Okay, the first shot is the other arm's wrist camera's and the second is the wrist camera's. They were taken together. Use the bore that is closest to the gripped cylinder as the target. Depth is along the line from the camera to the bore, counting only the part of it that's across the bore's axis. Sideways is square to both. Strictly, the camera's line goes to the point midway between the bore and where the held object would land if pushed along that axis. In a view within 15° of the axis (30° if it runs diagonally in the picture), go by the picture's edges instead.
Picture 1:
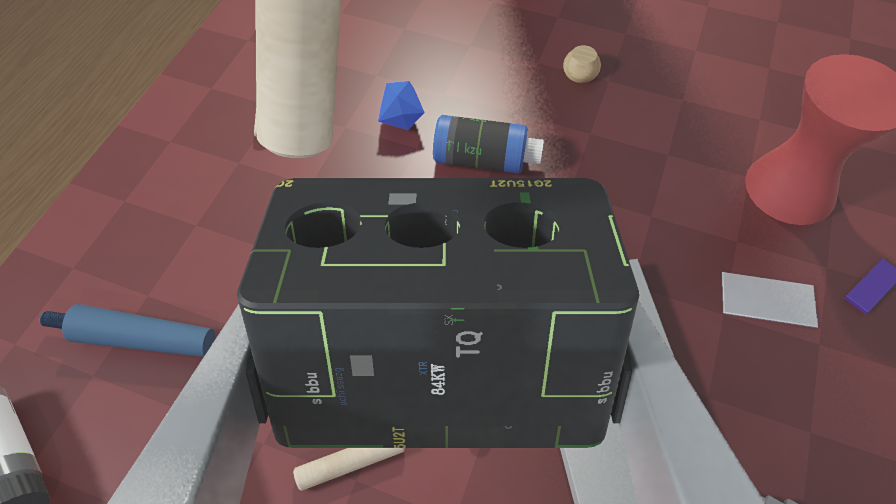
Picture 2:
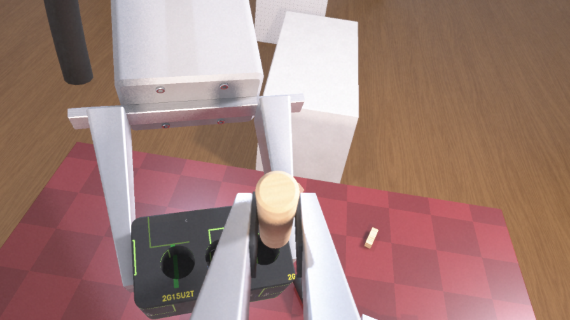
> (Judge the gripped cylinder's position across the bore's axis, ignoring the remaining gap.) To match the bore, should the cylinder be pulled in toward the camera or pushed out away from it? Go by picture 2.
Pulled in
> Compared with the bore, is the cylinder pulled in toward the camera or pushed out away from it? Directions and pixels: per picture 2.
Pushed out
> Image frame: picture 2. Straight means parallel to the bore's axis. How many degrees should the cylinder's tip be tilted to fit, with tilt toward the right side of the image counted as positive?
-5°
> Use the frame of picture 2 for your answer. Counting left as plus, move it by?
1 mm
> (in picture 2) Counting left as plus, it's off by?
-1 mm
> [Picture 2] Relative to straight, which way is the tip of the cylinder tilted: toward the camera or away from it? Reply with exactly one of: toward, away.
away
